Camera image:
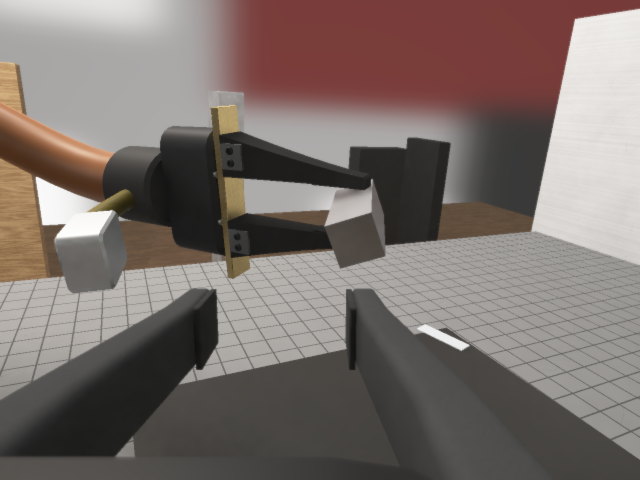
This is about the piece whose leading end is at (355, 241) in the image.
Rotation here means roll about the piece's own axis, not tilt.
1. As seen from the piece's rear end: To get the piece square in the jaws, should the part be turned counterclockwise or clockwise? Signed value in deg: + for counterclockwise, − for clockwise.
18

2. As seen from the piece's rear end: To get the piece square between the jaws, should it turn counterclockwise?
yes

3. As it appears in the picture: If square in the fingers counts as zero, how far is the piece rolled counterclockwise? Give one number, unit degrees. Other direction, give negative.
18
